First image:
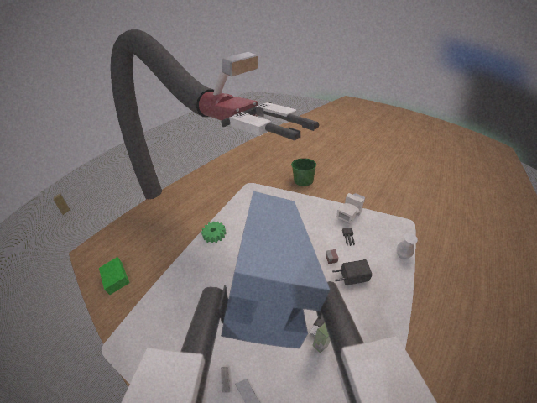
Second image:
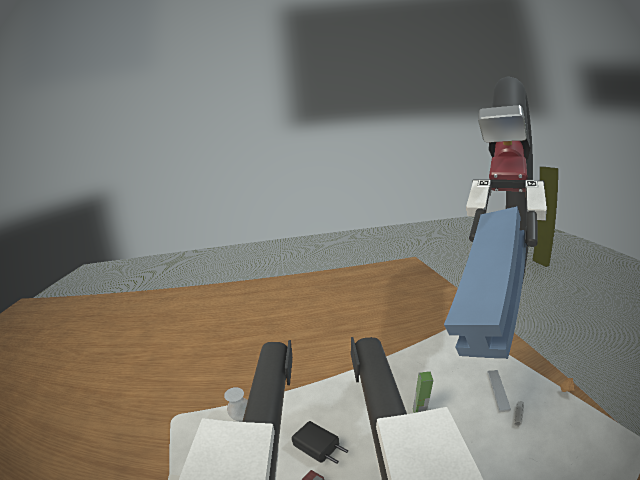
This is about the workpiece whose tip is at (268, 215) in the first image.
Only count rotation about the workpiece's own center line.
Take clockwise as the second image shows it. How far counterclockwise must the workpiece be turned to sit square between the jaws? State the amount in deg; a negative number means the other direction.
-17
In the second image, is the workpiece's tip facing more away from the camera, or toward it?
toward
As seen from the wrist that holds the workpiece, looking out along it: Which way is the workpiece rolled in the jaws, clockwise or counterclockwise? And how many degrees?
clockwise, 17°
